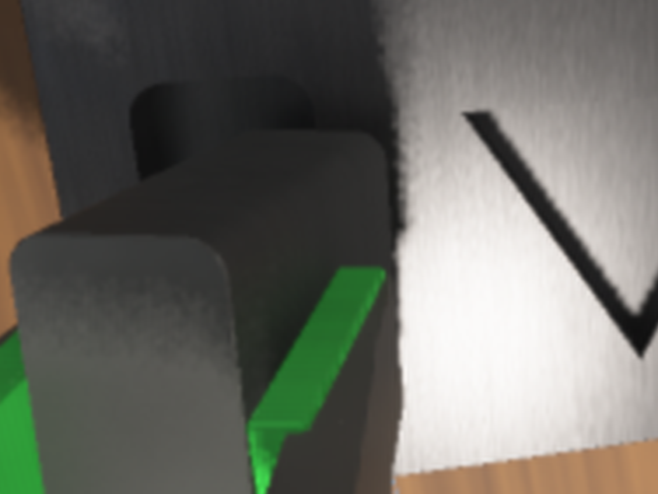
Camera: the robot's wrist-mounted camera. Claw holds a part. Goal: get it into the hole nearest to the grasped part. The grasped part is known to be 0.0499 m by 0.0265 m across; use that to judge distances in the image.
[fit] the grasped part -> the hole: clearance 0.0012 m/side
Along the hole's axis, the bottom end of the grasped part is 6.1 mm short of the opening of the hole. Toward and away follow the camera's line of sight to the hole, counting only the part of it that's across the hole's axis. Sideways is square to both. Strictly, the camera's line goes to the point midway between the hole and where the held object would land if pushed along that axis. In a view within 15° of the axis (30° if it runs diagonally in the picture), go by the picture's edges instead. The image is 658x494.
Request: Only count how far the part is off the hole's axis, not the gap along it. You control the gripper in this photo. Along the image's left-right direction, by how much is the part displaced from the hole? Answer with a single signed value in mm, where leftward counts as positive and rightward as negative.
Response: -15.1 mm

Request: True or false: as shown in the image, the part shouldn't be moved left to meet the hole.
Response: False

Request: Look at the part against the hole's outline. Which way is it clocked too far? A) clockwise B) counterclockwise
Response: A
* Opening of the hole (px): (238, 228)
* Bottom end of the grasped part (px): (318, 273)
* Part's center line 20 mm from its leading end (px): (257, 329)
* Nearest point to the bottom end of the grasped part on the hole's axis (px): (229, 242)
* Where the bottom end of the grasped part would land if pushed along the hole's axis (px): (324, 259)
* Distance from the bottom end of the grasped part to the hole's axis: 15.1 mm
